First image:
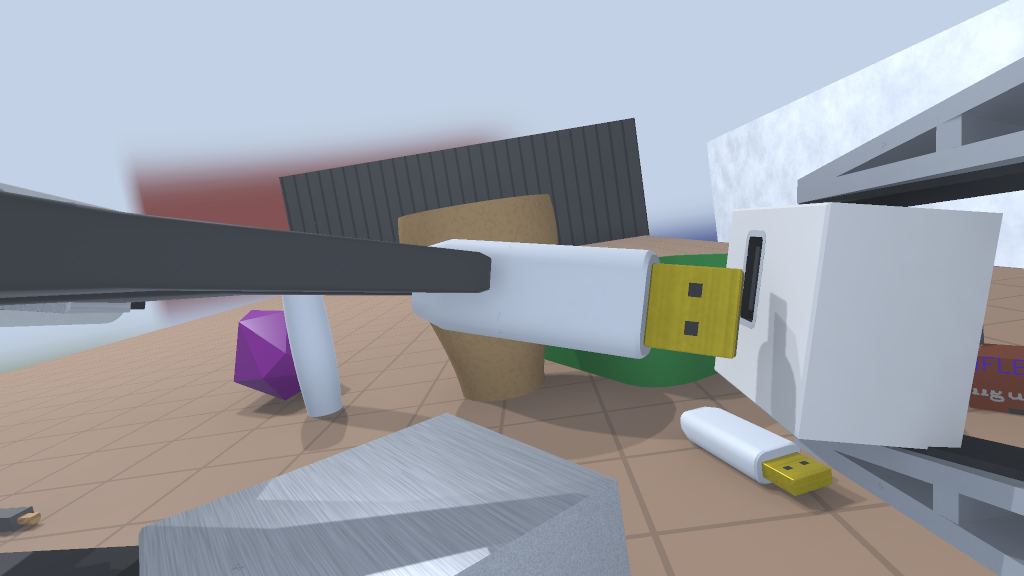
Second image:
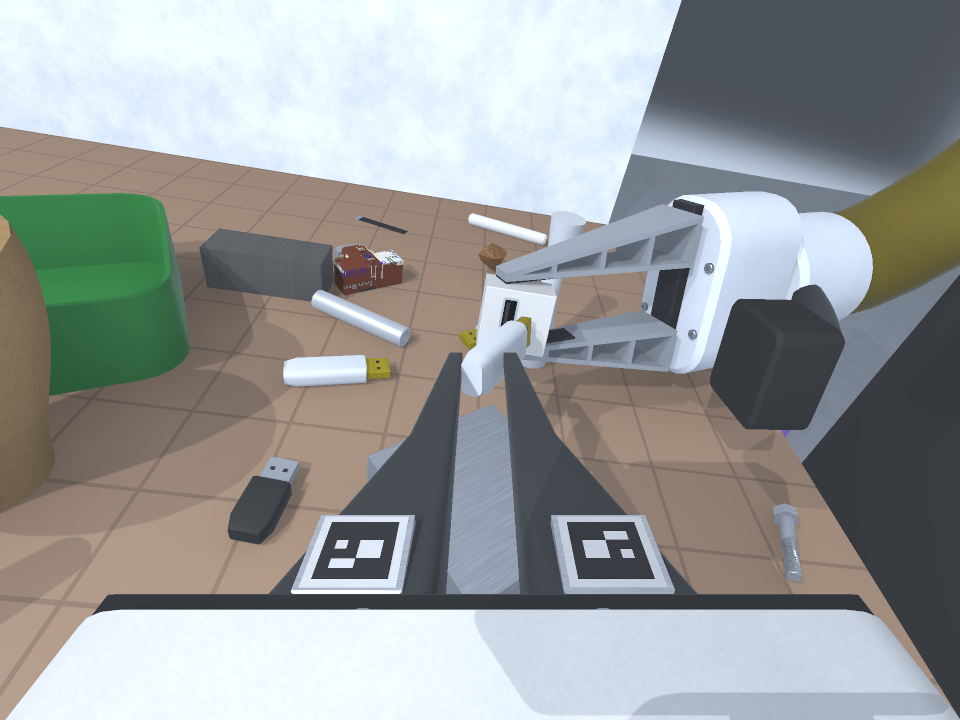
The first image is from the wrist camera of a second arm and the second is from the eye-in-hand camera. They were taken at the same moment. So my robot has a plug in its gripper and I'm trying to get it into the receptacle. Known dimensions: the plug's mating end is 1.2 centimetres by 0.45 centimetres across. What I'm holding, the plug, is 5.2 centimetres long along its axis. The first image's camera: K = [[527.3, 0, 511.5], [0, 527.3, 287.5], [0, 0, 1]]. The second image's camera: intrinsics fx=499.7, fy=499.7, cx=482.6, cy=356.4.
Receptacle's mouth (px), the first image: [751, 278]
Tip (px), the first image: [739, 314]
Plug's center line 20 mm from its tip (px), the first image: [597, 299]
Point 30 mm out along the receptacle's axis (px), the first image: [550, 264]
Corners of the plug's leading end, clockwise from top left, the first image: [742, 268], [744, 272], [736, 357], [733, 359]
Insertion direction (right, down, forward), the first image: [1.00, 0.07, -0.04]
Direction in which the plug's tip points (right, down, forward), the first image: [0.89, 0.09, -0.45]
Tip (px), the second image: [525, 330]
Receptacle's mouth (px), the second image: [508, 314]
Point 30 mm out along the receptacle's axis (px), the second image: [512, 343]
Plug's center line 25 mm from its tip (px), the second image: [502, 350]
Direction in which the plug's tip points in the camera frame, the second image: [0.42, -0.35, 0.84]
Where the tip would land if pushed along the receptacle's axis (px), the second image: [525, 326]
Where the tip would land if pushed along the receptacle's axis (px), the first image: [770, 316]
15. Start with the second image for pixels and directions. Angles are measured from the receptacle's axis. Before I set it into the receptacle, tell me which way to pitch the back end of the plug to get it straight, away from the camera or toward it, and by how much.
Away from the camera by 8°
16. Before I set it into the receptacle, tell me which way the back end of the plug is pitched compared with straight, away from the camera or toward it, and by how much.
Toward the camera by 8°
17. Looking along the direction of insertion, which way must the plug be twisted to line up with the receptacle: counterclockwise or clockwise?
clockwise
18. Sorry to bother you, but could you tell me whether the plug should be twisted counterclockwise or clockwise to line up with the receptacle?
Clockwise
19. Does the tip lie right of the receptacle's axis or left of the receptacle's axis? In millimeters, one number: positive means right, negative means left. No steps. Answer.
5.8
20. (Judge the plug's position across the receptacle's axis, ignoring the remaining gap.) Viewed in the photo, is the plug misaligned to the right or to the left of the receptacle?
Right
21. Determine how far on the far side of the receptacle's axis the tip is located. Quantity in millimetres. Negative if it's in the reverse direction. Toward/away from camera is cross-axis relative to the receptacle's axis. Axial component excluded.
6.8
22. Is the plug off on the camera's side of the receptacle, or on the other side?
the other side
